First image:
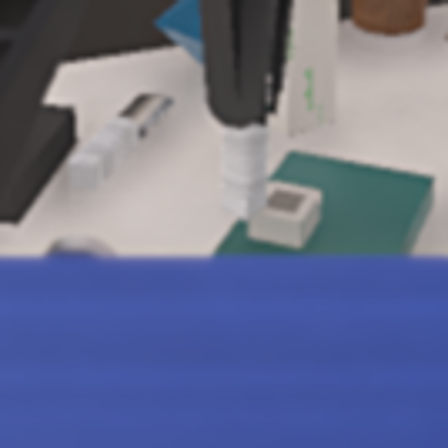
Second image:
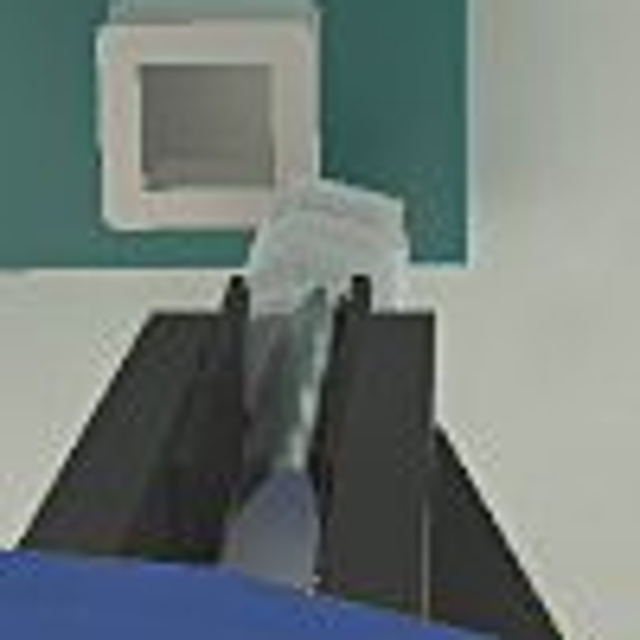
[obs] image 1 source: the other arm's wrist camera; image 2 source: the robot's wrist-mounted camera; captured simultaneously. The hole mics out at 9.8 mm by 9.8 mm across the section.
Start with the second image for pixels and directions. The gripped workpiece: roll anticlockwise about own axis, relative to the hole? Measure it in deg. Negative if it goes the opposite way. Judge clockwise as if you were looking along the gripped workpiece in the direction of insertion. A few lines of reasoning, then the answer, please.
Across its leading end, its midline runs from (279, 222) to (386, 251)
Matched to the hole, that would run from (277, 236) to (388, 237)
So it's rolled about 16° clockwise
Answer: -16
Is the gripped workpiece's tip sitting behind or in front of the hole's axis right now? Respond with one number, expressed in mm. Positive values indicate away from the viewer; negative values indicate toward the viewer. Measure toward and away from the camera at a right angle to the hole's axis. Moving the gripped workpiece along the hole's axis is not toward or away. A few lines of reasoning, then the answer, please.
The second image: leading end at (333, 236), hole at (207, 127)
The first image: leading end at (244, 209), hole at (285, 200)
Let g be the gap along the axis, d the offset away from the second image's camera, and s the offset to the right in the second image
s ≈ 10.5 mm
In the second image it looks 5.4 mm out along the axis: 0.31 g + 0.94 d - 0.1 s = 5.4
In the first image it looks -2.0 mm out along the axis: 0.84 g + 0.29 d - 0.46 s = -2.0
Solving: g = 1.1 mm, d = 6.5 mm
Answer: 6.5
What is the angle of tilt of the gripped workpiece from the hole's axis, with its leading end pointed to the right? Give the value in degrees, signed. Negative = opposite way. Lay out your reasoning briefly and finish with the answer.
Leading end at (333, 236)
50 mm back along its center line: (266, 563)
If it were straight, that would be at (307, 582)
The difference has a component of 43.7 px to the left
At about 19.54 px/mm, that's 43.7 / 19.54 = 2.2 mm
Its tail end leans asin(2.2 / 50) = 3° that way, so its leading end points to the right
Answer: 3
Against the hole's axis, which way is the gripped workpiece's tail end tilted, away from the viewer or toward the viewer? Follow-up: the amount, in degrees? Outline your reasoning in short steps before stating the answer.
Leading end at (333, 236)
50 mm back along its center line: (266, 563)
If it were straight, that would be at (307, 582)
The difference has a component of 12.4 px toward the viewer
At about 17.86 px/mm, that's 12.4 / 17.86 = 0.7 mm
Its tail end leans asin(0.7 / 50) = 1° that way, so its leading end points away from the viewer
Answer: Toward, 1°
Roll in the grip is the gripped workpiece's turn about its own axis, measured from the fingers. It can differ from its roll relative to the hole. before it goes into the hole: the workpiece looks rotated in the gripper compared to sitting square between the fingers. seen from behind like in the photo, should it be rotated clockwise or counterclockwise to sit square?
counterclockwise
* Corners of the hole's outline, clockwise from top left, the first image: (275, 188), (307, 194), (295, 213), (261, 206)
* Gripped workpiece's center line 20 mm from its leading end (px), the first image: (245, 142)
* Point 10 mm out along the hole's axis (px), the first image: (284, 168)
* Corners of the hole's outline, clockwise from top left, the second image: (138, 64), (272, 62), (274, 189), (143, 190)
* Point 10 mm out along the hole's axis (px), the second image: (194, 170)
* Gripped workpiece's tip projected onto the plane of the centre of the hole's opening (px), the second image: (333, 231)
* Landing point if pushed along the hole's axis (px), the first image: (244, 212)
